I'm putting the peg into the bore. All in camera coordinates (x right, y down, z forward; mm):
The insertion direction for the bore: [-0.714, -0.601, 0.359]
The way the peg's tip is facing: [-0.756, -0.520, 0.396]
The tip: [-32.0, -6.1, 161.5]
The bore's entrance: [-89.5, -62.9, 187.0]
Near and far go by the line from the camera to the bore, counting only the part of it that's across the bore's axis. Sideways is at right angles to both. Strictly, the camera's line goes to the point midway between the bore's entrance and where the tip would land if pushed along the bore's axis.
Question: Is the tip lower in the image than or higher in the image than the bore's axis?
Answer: Lower

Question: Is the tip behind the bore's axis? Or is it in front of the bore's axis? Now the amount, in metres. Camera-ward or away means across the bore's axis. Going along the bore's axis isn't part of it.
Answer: 0.0058 m behind

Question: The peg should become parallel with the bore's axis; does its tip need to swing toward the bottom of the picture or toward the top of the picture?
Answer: Up

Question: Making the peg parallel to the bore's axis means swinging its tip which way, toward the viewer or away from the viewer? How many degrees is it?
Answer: 3° toward
